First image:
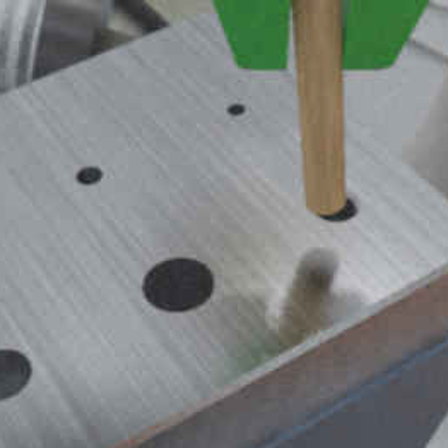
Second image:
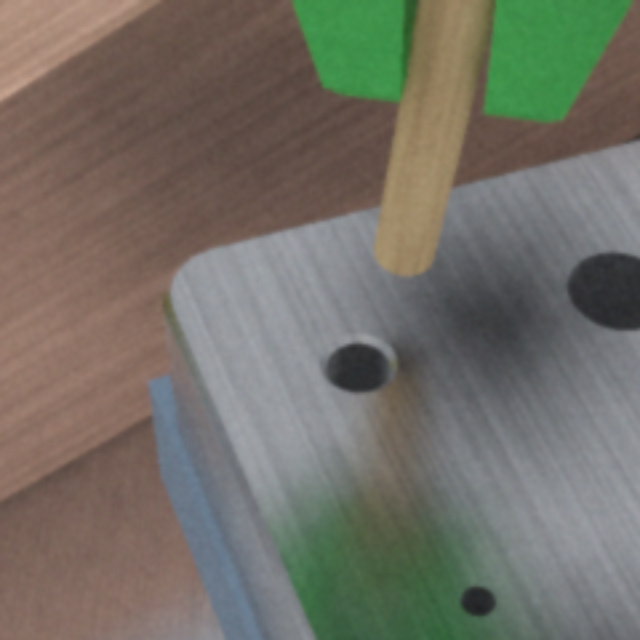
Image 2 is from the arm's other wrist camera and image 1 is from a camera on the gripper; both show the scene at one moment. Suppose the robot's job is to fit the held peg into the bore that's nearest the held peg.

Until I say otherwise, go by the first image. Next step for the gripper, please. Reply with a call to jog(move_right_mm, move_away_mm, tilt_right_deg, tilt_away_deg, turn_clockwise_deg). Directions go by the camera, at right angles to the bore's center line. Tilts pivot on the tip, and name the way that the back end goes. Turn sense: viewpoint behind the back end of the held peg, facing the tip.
jog(1.3, 6.8, 5, -4, 0)

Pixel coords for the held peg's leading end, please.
(325, 203)

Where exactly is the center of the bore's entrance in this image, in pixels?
(335, 205)

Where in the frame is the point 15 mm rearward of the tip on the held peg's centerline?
(320, 92)

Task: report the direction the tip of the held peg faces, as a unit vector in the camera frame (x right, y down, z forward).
[0.12, 0.61, 0.79]

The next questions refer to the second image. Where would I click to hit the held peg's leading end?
(403, 254)

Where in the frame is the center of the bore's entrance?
(358, 363)

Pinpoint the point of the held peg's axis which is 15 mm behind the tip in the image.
(433, 113)

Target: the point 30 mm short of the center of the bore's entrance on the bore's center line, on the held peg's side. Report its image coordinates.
(382, 49)

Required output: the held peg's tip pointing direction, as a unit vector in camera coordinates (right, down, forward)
[-0.09, 0.40, 0.91]

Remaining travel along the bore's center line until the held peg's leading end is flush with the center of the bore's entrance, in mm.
6 mm

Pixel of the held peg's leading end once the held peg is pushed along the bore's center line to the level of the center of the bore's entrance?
(397, 309)

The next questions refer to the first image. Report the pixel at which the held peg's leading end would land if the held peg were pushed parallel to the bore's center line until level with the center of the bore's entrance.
(323, 241)
